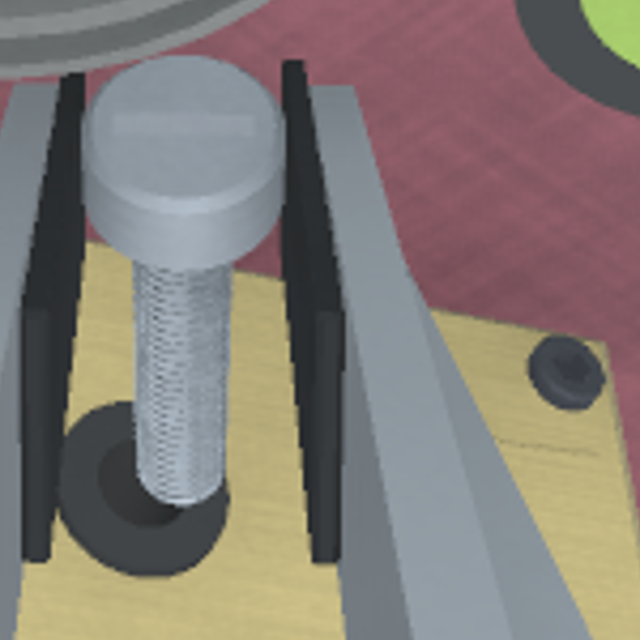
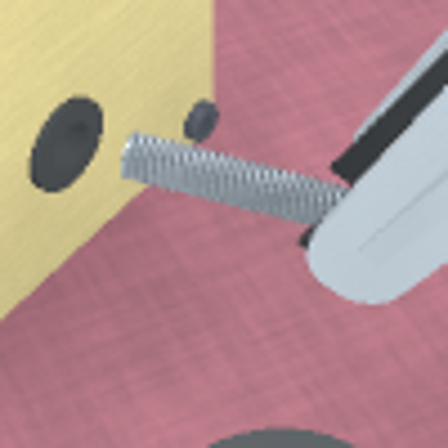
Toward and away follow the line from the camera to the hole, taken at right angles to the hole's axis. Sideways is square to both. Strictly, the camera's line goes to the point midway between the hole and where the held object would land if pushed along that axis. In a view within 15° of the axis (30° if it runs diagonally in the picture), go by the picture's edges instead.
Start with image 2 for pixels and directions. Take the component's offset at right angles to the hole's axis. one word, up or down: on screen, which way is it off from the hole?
up
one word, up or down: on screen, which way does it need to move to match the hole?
down
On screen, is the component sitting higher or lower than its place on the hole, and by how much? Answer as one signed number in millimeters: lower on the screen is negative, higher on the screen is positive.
+3 mm
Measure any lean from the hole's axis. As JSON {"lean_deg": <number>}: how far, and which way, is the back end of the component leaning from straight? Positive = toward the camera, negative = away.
{"lean_deg": -12}
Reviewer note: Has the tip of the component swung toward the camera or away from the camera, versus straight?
The tip has swung 12° toward the camera.
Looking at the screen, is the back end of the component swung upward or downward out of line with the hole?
upward
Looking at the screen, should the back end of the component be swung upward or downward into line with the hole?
downward
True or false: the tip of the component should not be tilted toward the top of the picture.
False
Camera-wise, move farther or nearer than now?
Farther
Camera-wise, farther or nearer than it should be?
Nearer
